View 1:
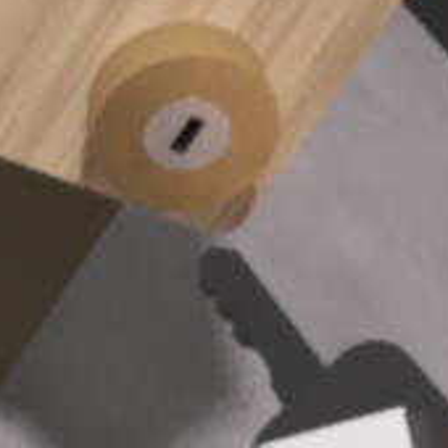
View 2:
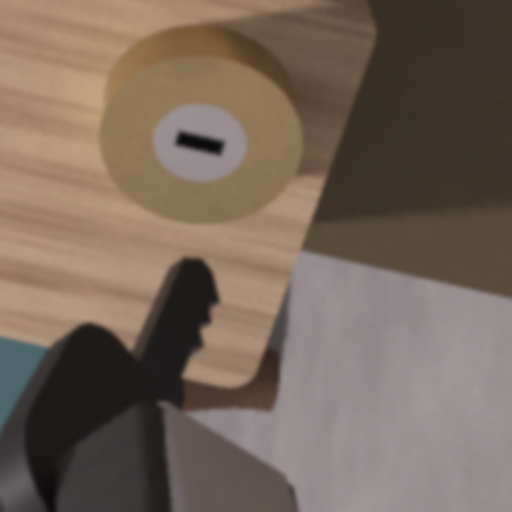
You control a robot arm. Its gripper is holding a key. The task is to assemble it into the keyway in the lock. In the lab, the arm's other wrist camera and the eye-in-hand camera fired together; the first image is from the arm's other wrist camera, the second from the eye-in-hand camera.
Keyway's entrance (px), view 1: [187, 135]
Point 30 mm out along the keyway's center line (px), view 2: [205, 333]
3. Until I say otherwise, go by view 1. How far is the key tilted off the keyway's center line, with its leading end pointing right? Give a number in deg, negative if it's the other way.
-18
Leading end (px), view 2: [200, 270]
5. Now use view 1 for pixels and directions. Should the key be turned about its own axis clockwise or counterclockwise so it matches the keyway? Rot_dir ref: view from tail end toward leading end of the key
Counterclockwise
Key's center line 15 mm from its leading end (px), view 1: [273, 345]
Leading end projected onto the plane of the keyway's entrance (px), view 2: [197, 146]
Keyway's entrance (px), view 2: [199, 143]
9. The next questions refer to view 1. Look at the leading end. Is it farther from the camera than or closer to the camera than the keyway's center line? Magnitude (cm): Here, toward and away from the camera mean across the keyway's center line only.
0.05 cm closer
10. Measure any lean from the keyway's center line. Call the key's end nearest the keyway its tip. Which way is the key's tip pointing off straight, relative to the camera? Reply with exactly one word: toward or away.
away
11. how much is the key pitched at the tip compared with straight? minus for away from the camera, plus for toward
-6°
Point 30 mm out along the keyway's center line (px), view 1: [228, 326]
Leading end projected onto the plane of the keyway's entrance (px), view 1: [183, 132]
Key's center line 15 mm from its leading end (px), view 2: [168, 351]
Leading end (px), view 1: [210, 257]
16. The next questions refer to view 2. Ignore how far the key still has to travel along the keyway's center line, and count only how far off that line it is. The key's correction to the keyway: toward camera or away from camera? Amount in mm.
Toward camera, 0.6 mm.
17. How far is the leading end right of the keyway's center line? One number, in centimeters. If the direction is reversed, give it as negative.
-0.03
